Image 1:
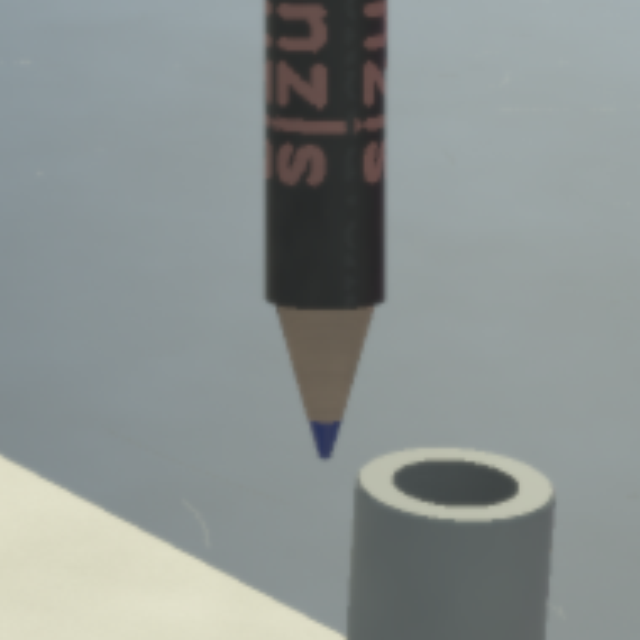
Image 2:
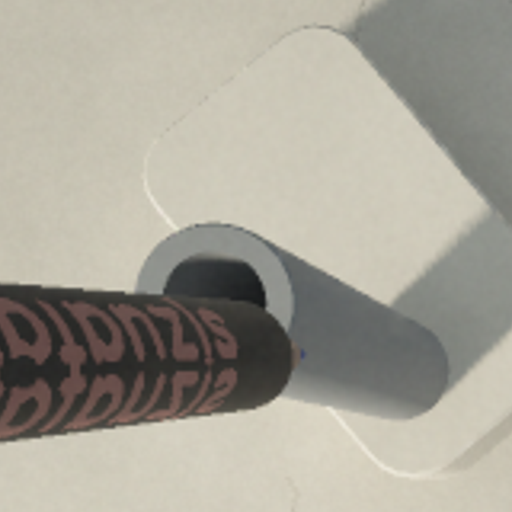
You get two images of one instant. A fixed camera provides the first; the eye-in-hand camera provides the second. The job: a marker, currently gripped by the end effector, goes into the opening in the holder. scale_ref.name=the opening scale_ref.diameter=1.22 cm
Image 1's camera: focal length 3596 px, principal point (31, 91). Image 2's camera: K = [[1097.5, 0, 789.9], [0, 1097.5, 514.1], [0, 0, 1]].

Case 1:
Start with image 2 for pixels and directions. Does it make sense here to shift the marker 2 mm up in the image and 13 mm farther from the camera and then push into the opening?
No. Tilt the marker's rear end 8° up in the image, pivoting on its leading end. Then make that move, and push it straight in.
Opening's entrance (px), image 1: (455, 483)
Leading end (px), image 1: (324, 457)
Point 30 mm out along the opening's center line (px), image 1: (475, 184)
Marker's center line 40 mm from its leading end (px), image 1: (325, 41)
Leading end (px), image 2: (300, 354)
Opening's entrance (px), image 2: (214, 301)
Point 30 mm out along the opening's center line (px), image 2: (65, 246)
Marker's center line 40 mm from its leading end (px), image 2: (94, 359)
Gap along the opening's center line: 3 mm
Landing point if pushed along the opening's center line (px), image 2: (309, 356)
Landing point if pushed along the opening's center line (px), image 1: (323, 483)
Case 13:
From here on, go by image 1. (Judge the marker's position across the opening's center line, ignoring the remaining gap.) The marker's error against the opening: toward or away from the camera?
Toward
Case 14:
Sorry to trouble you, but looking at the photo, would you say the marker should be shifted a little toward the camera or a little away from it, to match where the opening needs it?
away
